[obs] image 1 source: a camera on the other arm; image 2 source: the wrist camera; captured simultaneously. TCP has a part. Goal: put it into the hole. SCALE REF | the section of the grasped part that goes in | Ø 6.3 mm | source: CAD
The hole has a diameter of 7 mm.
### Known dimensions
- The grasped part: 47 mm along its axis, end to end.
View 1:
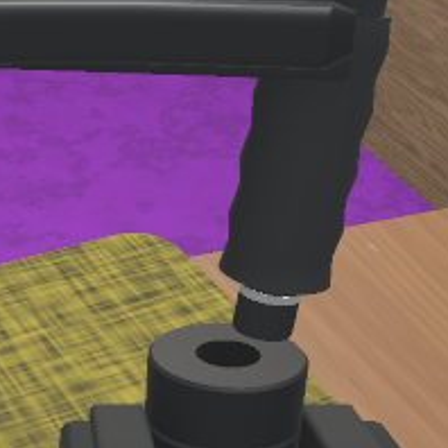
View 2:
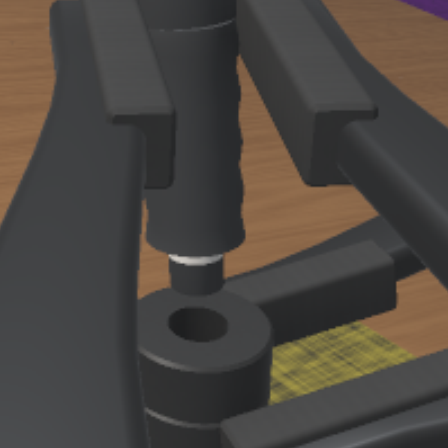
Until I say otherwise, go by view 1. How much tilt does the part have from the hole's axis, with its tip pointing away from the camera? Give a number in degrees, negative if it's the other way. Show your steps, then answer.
If it were straight, the part would be seen about 67° from end-on
It's seen about 69° from end-on
Its rear end leans 69 - 67 = 2° farther from the camera, so its tip points closer to the camera
Answer: -2
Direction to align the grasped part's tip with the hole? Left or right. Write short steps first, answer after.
Tip at [261, 330], hole at [227, 353]
Gap along the axis ≈ 3.3 mm
Pushed straight in, it lands at [258, 358]
Its miss has a component of 31.0 px right
Scale that way ≈ 9.51 px/mm
Offset = 31.0 / 9.51 = 3.3 mm
Answer: Left
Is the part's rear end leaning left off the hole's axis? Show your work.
Tip at [261, 330]
20 mm back along its center line: [303, 140]
If it were straight, that would be at [281, 140]
The difference has a component of 22.7 px right
At about 10.51 px/mm, that's 22.7 / 10.51 = 2.2 mm
Its rear end leans asin(2.2 / 20) = 6° that way, so its tip points left
Answer: No
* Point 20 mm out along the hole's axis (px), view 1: [244, 169]
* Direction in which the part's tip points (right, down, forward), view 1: [-0.12, 0.88, 0.47]
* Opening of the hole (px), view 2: [198, 324]
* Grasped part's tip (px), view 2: [197, 284]
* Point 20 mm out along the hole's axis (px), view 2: [204, 169]
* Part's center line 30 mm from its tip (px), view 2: [186, 38]
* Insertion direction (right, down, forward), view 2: [0.03, 0.94, 0.35]
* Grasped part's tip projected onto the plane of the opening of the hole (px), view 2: [196, 307]
